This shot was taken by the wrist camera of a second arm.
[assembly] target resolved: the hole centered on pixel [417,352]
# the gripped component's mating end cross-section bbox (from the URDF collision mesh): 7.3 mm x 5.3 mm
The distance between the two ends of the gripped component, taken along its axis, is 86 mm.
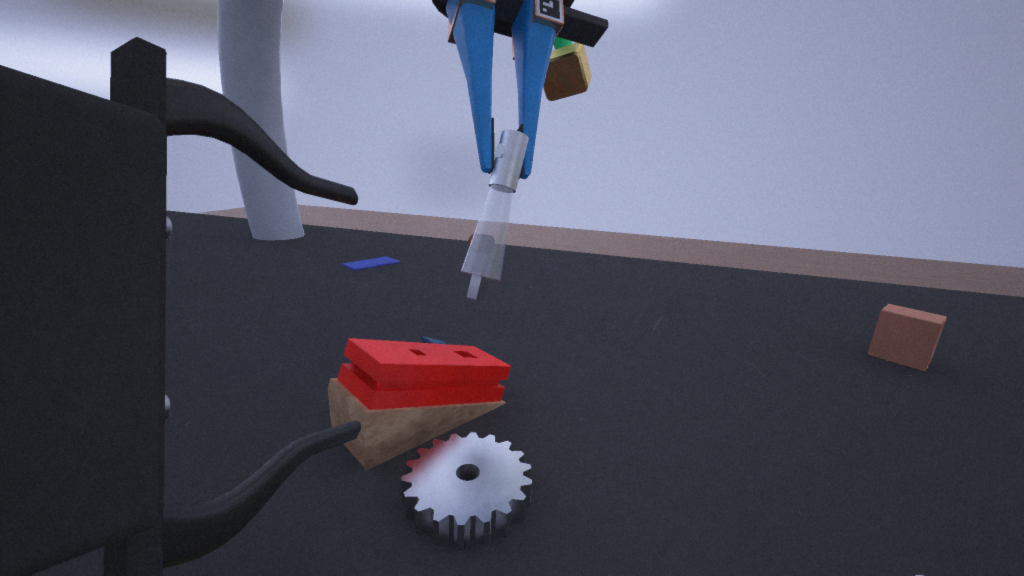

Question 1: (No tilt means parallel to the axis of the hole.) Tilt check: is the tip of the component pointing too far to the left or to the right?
right
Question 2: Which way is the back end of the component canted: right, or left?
It's canted left.
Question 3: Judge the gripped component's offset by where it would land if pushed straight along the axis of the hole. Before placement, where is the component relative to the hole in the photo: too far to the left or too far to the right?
It's too far to the right.
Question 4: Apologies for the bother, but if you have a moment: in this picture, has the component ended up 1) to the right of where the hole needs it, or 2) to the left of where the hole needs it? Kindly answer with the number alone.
1
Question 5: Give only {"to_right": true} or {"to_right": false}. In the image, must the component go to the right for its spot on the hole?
{"to_right": false}
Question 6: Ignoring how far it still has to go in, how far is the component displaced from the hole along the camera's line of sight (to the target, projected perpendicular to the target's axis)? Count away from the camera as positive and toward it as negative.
+13.8 mm
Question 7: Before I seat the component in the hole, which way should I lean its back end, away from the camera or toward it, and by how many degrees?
Toward the camera, by 6 degrees.
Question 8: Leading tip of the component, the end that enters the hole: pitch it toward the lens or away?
Away
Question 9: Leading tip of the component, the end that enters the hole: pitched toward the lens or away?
Toward the lens
